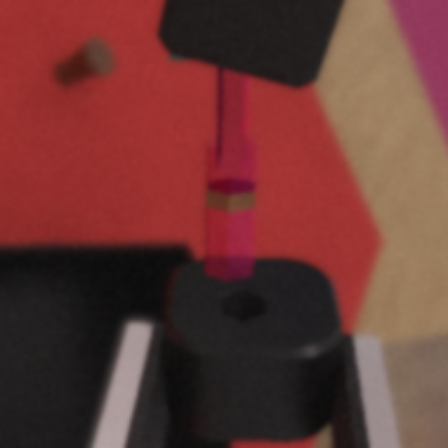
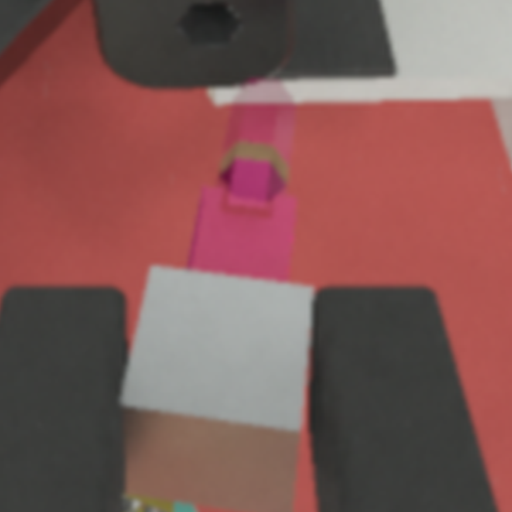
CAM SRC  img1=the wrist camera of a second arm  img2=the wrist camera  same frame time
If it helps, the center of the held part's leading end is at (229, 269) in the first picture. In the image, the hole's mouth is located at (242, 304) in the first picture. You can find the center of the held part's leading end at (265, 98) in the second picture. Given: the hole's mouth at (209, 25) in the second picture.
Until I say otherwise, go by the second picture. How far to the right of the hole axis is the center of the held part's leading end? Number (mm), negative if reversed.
6.1
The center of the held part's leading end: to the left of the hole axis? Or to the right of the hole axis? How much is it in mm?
right, 6.1 mm
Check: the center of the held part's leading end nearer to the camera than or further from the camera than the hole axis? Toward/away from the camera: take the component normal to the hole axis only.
further
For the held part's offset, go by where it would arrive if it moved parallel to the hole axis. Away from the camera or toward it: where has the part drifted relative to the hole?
Away from it
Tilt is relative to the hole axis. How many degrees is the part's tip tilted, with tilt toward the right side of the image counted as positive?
9°
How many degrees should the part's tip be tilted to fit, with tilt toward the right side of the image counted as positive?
-9°
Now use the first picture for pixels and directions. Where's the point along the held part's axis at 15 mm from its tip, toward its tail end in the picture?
(231, 161)
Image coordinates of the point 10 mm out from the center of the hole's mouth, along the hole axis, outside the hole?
(244, 247)
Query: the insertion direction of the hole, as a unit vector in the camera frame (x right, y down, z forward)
[-0.01, 0.89, 0.46]
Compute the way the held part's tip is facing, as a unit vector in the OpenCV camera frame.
[-0.02, 0.95, 0.32]
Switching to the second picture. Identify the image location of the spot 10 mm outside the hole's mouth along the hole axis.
(209, 84)
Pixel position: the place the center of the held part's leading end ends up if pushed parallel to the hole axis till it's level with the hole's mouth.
(261, 35)
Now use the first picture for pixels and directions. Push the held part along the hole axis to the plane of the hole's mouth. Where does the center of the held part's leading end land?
(227, 330)
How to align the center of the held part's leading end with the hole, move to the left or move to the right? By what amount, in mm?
right, 2.0 mm
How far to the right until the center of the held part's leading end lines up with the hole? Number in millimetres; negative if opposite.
2.0
